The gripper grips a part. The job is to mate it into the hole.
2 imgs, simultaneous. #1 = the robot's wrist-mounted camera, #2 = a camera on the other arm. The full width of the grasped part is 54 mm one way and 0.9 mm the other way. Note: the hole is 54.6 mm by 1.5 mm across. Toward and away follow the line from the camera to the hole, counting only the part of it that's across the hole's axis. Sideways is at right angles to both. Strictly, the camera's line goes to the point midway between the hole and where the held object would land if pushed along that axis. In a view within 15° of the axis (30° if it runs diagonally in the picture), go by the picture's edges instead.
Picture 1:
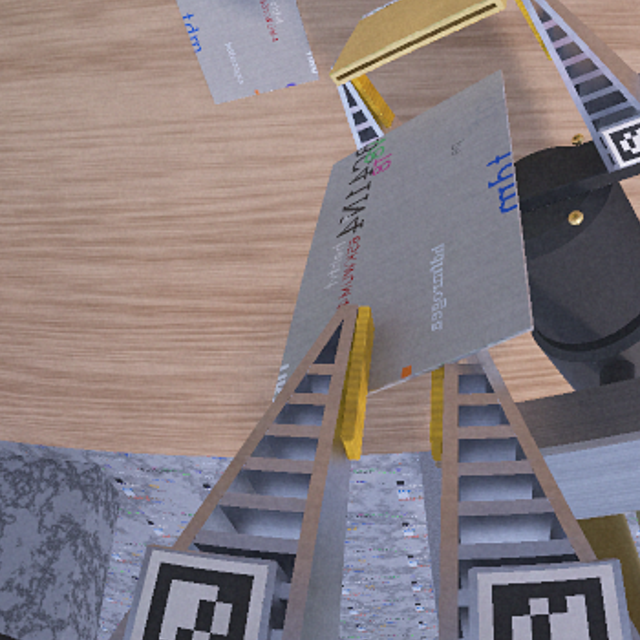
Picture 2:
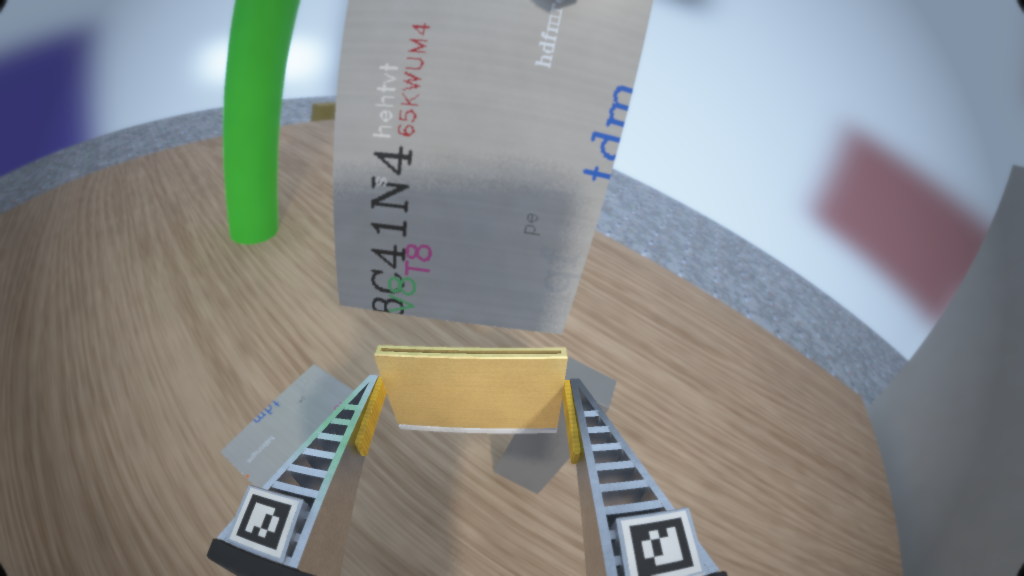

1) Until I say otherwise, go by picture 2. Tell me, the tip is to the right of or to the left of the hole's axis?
Left
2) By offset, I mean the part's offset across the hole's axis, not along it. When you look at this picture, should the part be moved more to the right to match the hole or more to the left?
right
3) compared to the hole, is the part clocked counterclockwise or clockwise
counterclockwise
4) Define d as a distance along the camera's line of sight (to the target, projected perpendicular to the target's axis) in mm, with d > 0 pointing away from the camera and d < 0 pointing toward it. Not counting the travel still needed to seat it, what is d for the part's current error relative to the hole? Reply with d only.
-11.1
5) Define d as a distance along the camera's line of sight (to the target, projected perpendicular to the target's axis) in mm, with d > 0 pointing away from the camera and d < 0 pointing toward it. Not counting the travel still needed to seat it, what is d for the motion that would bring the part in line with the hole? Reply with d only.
11.1
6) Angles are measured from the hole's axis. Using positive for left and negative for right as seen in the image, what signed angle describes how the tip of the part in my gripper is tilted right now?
10°
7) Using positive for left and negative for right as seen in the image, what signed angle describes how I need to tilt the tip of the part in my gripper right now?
-10°
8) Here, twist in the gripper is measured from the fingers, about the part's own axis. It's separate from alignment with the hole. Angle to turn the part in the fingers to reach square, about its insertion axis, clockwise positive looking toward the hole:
+31°
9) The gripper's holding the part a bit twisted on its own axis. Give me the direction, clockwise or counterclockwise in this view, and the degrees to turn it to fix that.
Clockwise, 31°
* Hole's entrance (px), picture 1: (411, 43)
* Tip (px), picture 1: (413, 119)
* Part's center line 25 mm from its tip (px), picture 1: (407, 173)
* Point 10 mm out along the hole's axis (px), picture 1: (403, 62)
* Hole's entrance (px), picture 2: (468, 352)
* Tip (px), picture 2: (449, 320)
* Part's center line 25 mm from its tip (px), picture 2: (461, 220)
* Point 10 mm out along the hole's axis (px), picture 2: (465, 325)
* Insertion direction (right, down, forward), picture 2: [0.00, 0.84, 0.54]
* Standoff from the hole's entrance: 20.8 mm
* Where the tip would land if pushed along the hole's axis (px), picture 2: (458, 381)
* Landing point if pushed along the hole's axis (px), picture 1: (427, 77)
